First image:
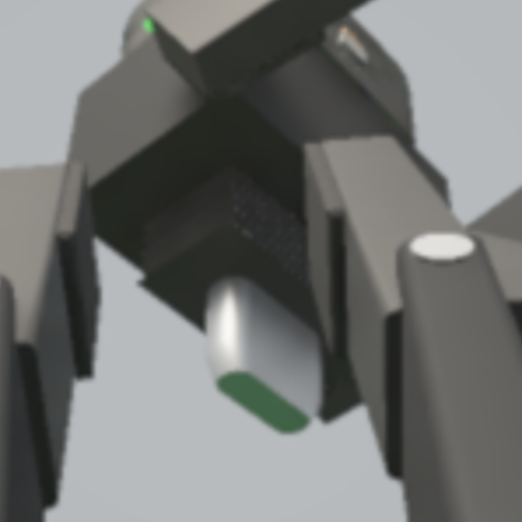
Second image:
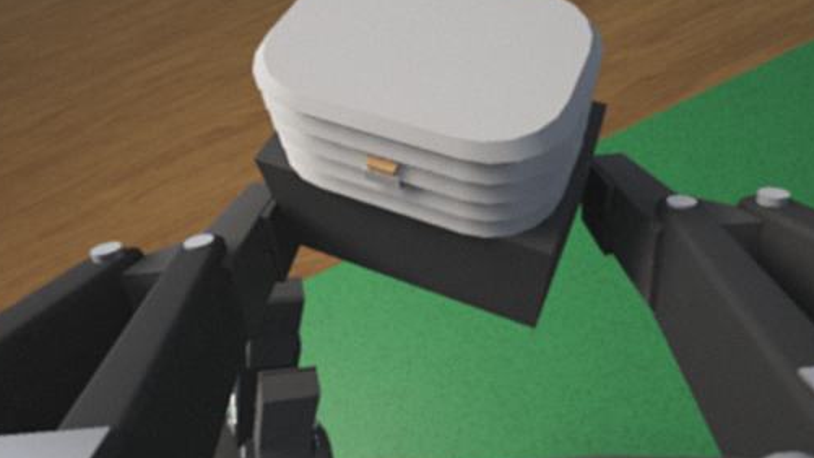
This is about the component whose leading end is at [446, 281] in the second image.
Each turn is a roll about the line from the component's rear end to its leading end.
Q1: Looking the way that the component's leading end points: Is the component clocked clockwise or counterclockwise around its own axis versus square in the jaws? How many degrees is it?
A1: 27 deg clockwise

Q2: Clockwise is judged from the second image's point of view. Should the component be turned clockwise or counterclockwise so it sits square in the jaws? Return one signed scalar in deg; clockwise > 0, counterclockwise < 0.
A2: -27

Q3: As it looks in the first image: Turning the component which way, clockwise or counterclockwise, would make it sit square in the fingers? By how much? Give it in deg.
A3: 27 deg clockwise

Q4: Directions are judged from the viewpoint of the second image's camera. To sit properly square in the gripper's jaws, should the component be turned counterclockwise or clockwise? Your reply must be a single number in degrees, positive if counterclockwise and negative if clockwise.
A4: 27
